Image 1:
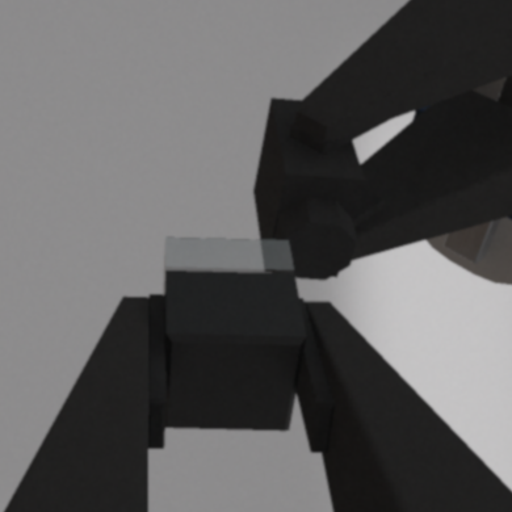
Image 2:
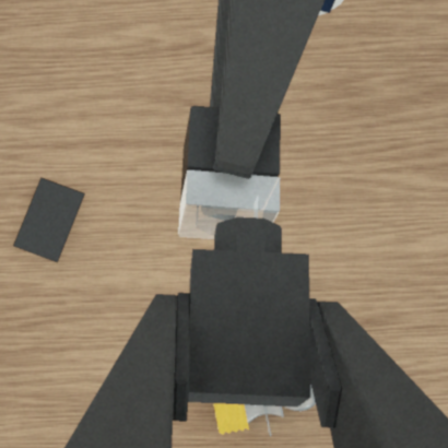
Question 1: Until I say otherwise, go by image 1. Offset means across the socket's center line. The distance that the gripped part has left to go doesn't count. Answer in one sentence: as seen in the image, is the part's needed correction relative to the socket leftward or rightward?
Its needed correction is leftward.
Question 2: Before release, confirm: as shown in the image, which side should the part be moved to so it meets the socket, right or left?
Left
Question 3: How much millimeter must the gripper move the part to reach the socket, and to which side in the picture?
16.8 mm to the left
